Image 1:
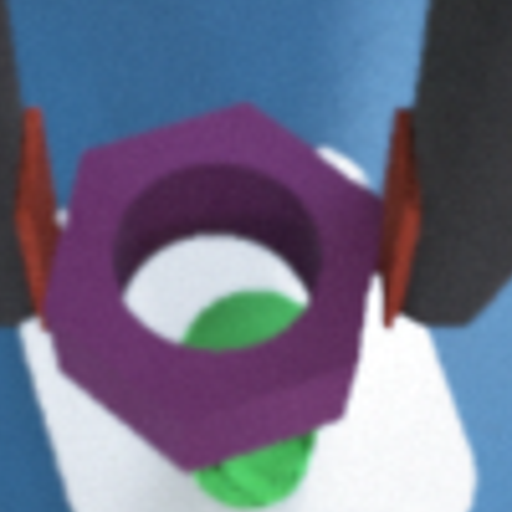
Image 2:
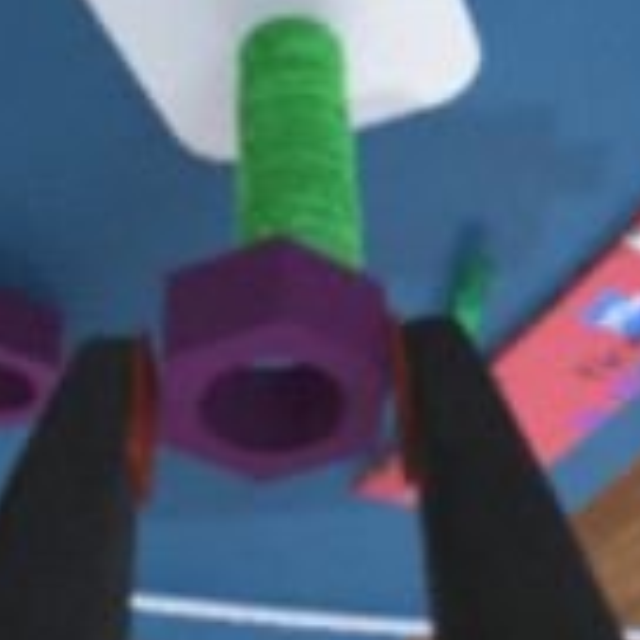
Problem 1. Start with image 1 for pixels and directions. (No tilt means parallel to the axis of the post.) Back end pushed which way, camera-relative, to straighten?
Toward the camera.

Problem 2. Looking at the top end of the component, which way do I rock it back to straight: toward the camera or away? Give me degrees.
Toward the camera, 6.5°

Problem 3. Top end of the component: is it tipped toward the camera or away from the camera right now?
away

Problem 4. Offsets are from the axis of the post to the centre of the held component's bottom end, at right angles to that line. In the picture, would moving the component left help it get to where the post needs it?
No

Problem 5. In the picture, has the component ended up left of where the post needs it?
Yes

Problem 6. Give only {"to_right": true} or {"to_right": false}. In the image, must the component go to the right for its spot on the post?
{"to_right": true}

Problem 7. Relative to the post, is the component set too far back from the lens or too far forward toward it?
Too far back from the lens, 0.9 mm.
